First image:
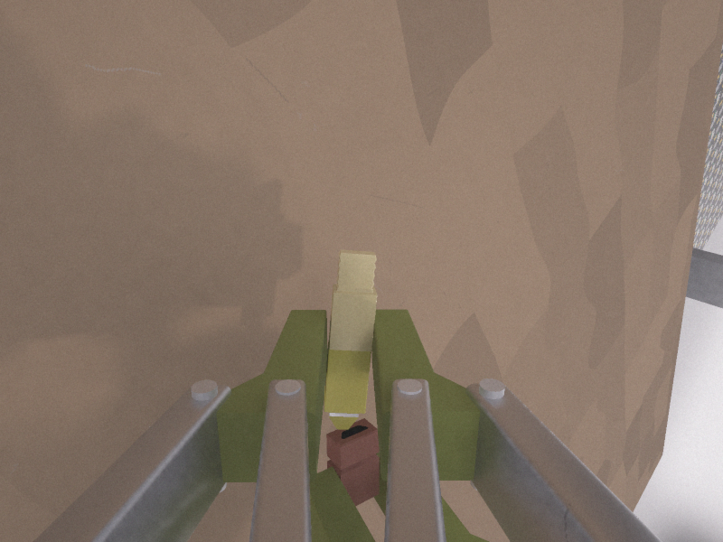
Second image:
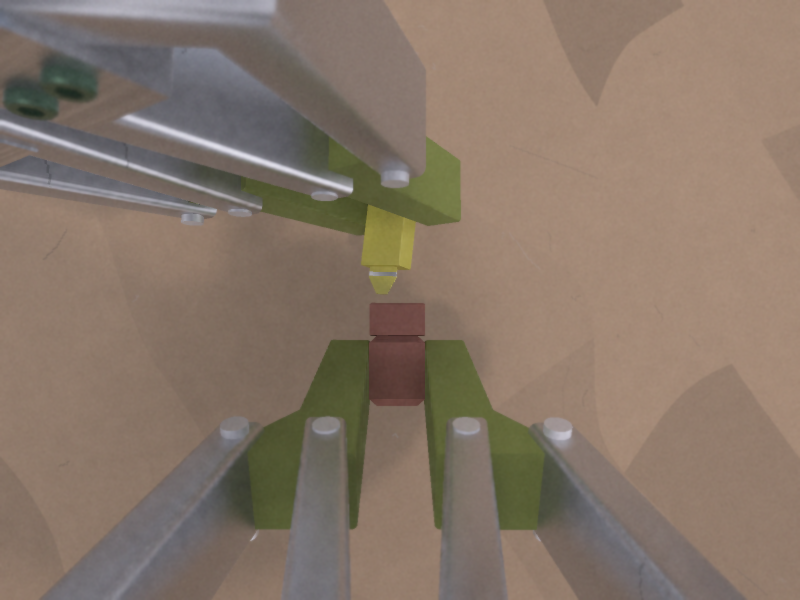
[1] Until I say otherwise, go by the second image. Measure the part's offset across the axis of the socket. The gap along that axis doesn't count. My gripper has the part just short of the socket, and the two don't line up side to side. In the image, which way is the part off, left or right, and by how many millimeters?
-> Left, 4 mm
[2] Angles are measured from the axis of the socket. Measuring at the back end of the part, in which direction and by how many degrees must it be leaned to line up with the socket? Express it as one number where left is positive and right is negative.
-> +6°
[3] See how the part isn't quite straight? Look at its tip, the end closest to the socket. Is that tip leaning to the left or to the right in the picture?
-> Left
